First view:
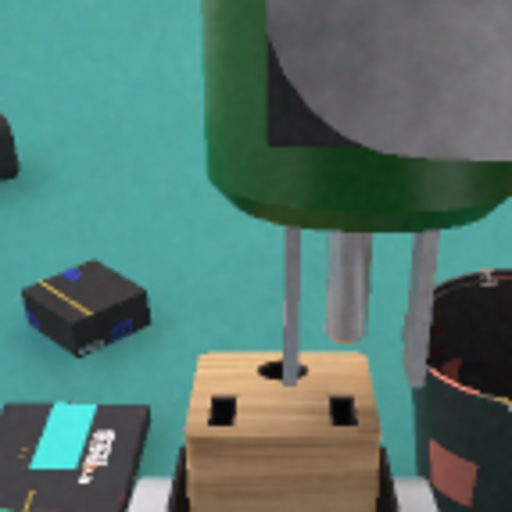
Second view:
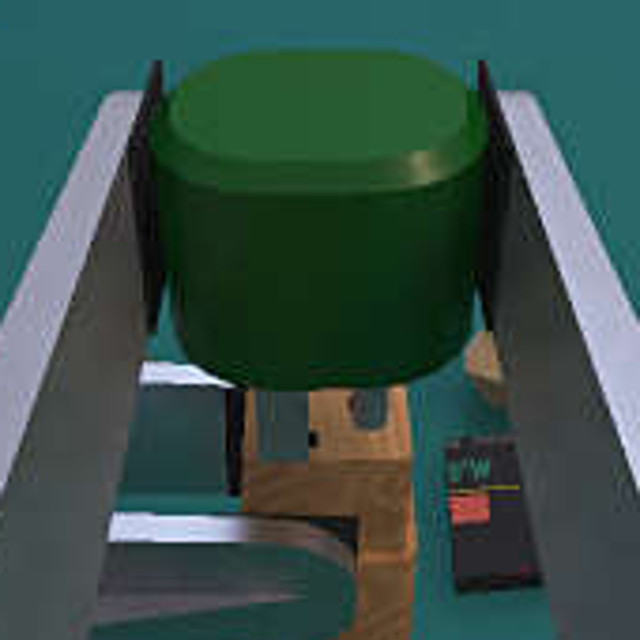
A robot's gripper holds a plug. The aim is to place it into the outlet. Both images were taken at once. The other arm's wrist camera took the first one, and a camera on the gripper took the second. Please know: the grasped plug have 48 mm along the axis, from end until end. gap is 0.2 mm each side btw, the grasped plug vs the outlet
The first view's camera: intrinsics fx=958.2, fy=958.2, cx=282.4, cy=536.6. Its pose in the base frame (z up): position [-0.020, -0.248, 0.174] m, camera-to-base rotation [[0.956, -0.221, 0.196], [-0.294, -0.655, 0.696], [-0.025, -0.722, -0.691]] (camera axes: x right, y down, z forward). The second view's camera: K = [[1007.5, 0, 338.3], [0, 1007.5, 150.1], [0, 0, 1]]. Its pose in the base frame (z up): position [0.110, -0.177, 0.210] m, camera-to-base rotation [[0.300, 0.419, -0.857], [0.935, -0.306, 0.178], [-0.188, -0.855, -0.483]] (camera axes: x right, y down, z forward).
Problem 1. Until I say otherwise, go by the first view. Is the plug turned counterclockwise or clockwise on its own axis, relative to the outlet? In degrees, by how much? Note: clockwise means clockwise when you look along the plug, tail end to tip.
0°
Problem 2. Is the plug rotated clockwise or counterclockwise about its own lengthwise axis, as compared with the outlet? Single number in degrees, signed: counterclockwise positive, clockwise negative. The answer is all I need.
0
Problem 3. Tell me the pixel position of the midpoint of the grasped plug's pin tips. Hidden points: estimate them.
[348, 357]
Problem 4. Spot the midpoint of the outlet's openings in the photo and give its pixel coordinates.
[282, 391]
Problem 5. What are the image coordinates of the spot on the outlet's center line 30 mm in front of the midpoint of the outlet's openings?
[282, 94]
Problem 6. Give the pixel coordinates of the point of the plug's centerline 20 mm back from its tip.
[359, 162]
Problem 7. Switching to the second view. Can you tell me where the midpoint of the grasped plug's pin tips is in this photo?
[325, 421]
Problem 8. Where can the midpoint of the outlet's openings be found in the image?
[327, 404]
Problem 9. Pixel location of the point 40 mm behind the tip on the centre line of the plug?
[320, 163]
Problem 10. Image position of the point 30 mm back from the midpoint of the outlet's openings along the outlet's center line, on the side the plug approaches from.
[327, 227]
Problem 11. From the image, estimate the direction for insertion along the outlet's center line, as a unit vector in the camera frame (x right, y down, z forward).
[-0.01, 0.86, 0.51]
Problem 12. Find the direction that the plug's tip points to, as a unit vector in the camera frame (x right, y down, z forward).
[0.01, 0.85, 0.52]
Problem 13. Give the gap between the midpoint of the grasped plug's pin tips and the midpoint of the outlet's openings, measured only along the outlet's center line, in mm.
4.0 mm
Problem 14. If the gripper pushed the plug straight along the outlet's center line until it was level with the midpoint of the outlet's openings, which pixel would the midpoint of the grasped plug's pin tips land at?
[325, 443]
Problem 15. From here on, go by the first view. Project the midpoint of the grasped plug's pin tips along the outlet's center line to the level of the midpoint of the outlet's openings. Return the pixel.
[347, 392]
